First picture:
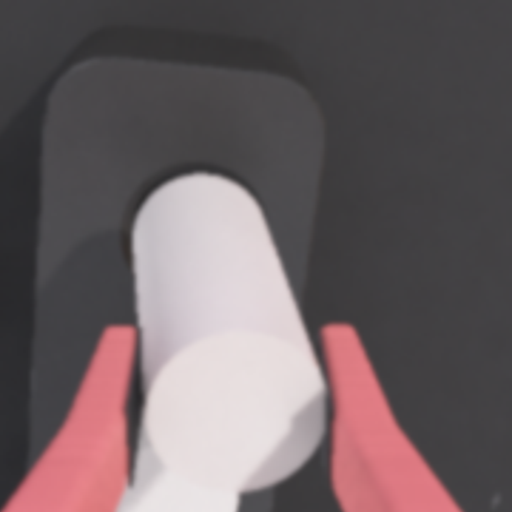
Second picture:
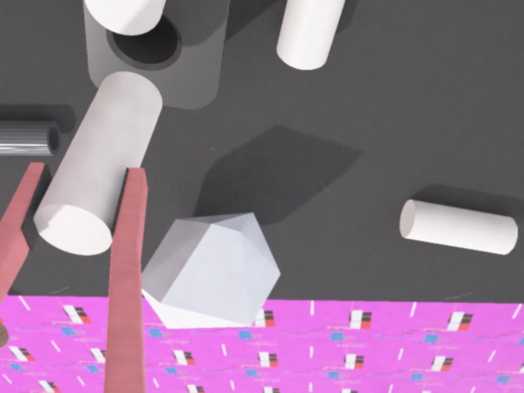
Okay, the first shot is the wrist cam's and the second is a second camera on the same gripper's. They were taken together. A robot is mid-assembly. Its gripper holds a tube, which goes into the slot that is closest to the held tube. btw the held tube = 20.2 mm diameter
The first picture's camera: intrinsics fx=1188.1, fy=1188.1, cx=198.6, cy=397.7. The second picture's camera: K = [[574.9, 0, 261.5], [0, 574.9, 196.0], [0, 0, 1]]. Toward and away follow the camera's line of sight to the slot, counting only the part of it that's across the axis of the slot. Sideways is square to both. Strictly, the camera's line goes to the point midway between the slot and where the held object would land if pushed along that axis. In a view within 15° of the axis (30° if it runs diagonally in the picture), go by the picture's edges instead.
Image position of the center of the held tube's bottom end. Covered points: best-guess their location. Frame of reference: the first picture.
(199, 237)
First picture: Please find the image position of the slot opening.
(195, 236)
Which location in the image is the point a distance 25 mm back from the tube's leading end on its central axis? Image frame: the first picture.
(213, 301)
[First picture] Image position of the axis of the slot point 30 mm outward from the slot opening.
(195, 298)
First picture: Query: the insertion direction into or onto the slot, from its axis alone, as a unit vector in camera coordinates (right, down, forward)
[-0.01, -0.43, 0.90]
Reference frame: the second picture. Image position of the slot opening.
(144, 40)
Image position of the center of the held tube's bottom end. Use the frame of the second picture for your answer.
(132, 95)
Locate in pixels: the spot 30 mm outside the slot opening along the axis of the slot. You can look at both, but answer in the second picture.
(126, 97)
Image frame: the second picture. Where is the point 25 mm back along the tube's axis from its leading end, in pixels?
(109, 147)
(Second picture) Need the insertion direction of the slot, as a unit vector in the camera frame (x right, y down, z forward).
[0.05, -0.76, 0.65]
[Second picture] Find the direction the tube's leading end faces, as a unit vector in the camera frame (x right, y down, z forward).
[0.12, -0.73, 0.68]
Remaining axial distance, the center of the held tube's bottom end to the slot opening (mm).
21.4 mm
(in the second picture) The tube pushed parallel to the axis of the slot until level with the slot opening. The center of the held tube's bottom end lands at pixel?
(144, 56)
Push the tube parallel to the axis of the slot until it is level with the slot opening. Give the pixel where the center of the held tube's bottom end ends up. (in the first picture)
(198, 198)
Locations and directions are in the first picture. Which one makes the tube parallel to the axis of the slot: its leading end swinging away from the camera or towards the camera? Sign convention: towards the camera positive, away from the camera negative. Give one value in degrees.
-2
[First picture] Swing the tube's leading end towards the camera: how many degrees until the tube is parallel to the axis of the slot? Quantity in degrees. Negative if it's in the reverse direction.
-2
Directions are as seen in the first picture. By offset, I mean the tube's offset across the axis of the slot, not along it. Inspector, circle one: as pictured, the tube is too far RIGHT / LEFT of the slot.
Right
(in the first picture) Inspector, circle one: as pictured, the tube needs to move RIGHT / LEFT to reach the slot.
Left
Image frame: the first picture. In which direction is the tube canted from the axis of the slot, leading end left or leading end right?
Left
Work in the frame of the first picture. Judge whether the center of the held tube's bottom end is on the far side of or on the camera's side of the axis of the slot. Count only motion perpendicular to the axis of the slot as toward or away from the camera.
Camera's side
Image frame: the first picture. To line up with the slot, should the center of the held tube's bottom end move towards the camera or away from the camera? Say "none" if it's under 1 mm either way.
Away
